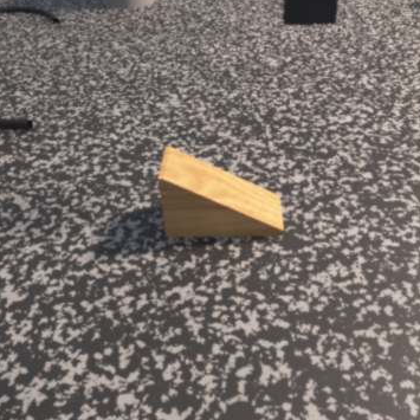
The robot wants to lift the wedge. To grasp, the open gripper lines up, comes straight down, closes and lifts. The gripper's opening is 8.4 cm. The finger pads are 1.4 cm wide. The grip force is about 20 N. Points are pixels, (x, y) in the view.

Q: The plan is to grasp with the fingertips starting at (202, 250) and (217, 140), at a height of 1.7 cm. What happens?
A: It's held firmly, and lifts cleanly.
